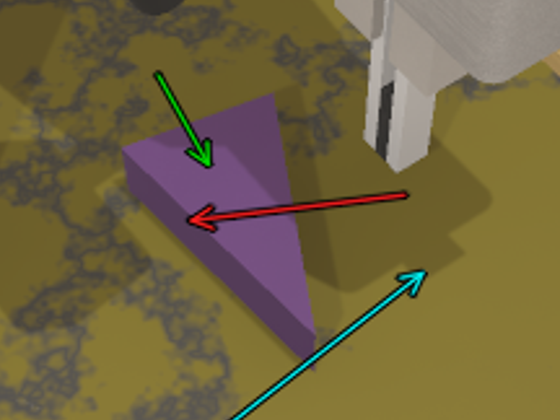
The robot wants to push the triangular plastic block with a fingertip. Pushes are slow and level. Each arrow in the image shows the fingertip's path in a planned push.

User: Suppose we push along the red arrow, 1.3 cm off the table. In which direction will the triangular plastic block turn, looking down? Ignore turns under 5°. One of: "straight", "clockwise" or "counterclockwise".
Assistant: clockwise
